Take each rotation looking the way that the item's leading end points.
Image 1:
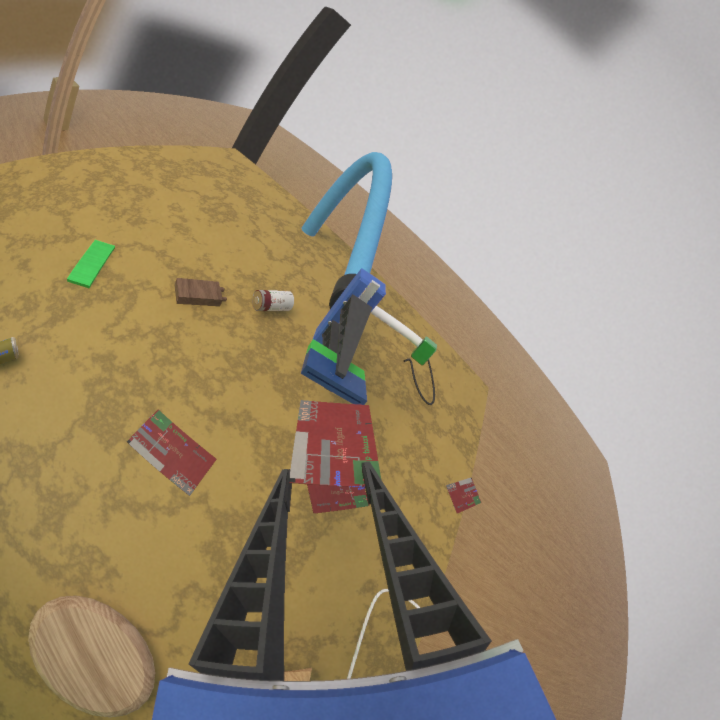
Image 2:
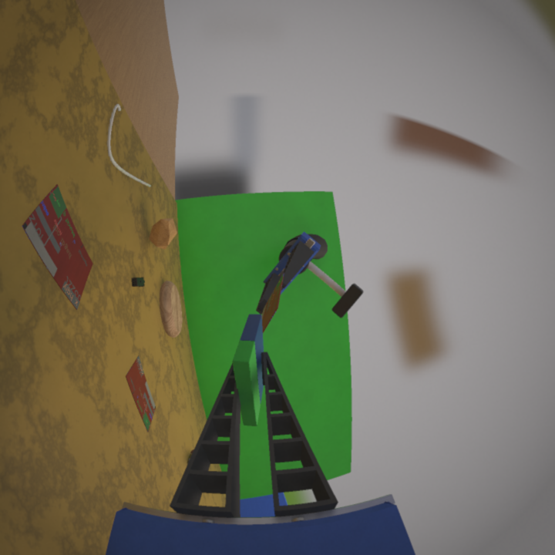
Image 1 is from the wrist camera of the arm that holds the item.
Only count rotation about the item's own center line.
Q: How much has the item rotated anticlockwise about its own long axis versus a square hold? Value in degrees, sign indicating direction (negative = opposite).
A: -10
